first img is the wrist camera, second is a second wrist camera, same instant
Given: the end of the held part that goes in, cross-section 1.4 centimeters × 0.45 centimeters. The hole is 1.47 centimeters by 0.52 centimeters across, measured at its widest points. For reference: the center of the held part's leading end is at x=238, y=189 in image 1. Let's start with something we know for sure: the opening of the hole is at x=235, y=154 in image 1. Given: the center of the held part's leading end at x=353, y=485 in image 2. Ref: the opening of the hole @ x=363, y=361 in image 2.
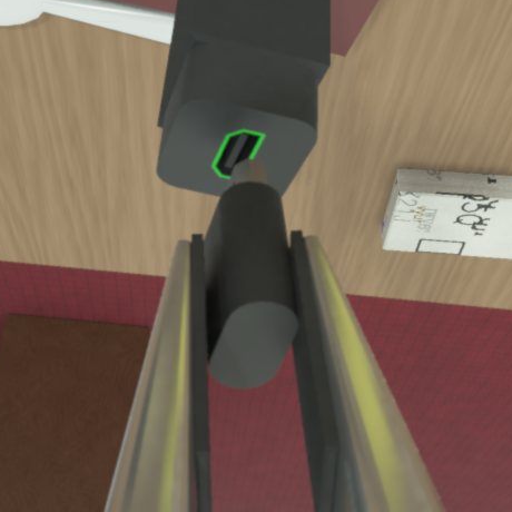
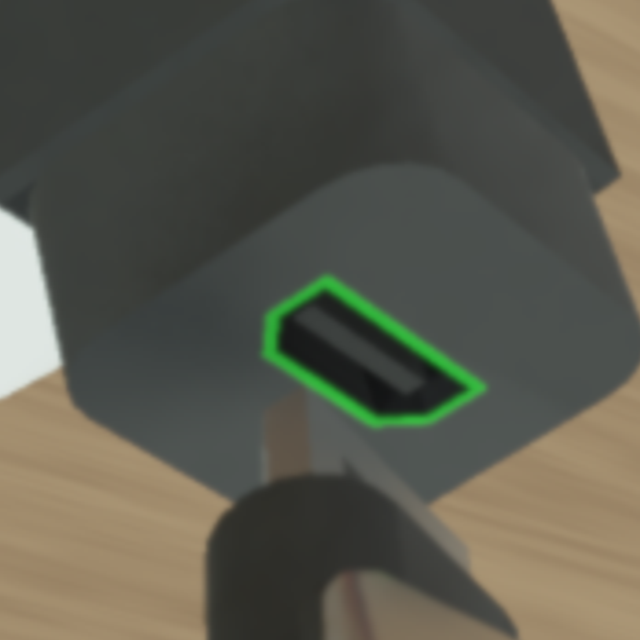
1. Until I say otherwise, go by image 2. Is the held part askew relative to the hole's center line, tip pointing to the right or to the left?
Right
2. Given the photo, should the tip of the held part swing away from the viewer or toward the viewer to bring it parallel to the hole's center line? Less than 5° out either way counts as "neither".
Toward
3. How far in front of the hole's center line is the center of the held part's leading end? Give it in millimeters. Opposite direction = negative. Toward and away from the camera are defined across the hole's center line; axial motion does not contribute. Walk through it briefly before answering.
Image 2: tip at x=353, y=485, hole at x=363, y=361
Image 1: tip at x=238, y=189, hole at x=235, y=154
Let g be the gap along the axis, d the offset away from image 2's camera, and s the offset to the right in image 2
s ≈ -2.4 mm
In image 2 it looks 6.0 mm out along the axis: 0.81 g + 0.59 d + 0.01 s = 6.0
In image 1 it looks 1.0 mm across the axis (right is positive): -0.63 d + 0.77 s = 1.0
Solving: g = 10.7 mm, d = -4.5 mm
Final answer: 4.5
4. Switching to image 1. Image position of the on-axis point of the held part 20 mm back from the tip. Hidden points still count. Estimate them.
x=246, y=271
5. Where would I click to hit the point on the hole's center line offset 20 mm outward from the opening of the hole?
x=227, y=250
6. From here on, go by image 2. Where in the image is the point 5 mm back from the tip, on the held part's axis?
x=359, y=547
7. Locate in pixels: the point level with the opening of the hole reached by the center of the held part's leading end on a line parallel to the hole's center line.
x=307, y=327
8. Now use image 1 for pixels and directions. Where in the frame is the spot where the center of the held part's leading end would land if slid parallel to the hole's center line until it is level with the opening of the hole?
x=242, y=138
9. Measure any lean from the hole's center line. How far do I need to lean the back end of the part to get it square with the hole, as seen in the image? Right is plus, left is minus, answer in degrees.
-6°
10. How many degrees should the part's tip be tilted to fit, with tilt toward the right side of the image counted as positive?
6°
